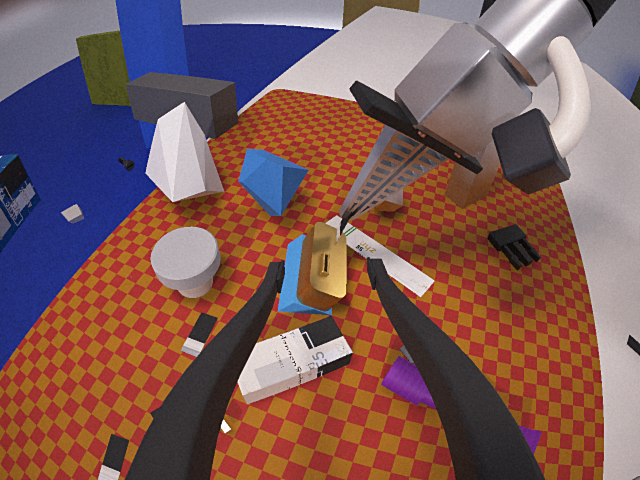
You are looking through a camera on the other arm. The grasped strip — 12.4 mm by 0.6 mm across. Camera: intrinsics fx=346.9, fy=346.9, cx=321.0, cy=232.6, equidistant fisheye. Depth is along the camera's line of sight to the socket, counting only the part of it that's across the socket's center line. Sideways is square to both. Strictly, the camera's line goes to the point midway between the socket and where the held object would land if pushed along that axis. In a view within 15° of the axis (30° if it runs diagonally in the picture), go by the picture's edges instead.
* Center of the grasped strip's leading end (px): [335, 238]
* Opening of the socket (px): [326, 262]
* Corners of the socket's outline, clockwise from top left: [325, 253], [328, 254], [327, 271], [324, 270]
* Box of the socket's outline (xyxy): [324, 253, 328, 271]
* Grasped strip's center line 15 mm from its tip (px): [343, 223]
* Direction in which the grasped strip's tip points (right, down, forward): [-0.31, 0.64, 0.70]
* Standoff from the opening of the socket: 0.4 mm
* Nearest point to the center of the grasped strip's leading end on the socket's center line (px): [326, 262]
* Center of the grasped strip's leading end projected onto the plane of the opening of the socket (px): [334, 239]
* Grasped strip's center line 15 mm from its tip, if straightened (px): [346, 224]
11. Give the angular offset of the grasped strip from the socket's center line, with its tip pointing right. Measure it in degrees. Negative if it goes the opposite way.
8.4
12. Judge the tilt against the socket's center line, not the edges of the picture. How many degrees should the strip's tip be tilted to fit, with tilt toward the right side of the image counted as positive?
-8.4°
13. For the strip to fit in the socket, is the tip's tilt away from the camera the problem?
Yes
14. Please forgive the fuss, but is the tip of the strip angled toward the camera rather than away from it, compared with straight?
No
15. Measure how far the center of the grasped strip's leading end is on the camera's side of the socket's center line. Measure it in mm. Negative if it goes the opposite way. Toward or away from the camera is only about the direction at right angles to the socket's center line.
-23.0
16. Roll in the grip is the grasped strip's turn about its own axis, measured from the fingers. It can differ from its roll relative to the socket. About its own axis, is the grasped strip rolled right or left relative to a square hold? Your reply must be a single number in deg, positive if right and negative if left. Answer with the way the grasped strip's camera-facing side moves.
-23.8
